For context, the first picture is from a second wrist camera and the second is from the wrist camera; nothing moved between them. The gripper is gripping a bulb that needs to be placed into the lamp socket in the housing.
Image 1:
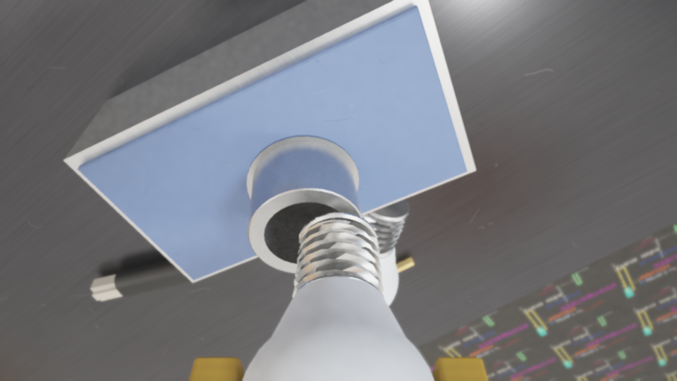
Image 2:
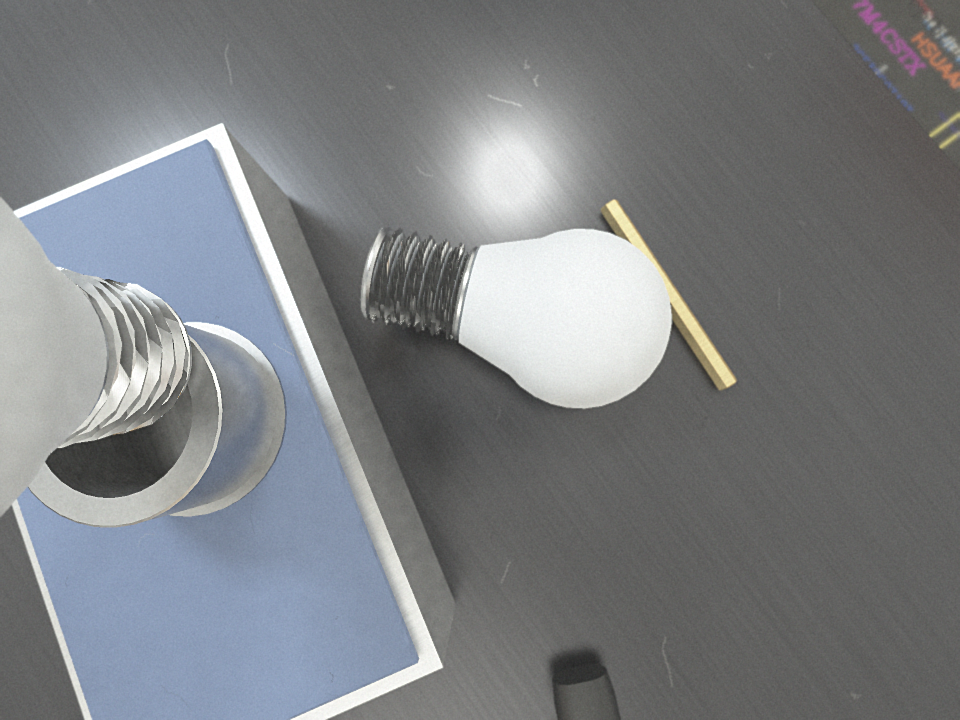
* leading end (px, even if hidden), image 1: [338, 239]
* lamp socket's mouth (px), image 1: [307, 235]
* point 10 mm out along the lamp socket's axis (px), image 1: [308, 257]
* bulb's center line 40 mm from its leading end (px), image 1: [338, 354]
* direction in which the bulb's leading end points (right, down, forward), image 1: [0.00, -0.63, 0.77]
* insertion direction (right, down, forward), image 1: [-0.11, -0.61, 0.79]
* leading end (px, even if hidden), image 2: [121, 357]
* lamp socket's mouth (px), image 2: [113, 416]
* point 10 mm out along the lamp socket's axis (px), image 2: [74, 415]
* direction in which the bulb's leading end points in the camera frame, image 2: [0.00, 0.00, 1.00]
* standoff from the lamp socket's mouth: 1.4 mm
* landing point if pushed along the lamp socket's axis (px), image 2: [126, 358]
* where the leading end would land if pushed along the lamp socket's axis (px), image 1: [338, 236]

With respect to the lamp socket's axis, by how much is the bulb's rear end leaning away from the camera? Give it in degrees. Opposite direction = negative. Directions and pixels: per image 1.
1.1

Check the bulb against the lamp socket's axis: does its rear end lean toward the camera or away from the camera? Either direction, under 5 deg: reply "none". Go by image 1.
none

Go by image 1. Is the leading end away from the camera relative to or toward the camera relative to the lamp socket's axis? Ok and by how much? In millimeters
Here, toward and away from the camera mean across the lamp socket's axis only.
away, 2.2 mm

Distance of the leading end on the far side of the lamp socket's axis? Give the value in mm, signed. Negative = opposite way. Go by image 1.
2.2

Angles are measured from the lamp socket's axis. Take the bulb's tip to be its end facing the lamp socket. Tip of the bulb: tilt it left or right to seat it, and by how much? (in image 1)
Left by 6.1°

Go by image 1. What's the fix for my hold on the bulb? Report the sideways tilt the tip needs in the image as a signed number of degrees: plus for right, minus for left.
-6.1°
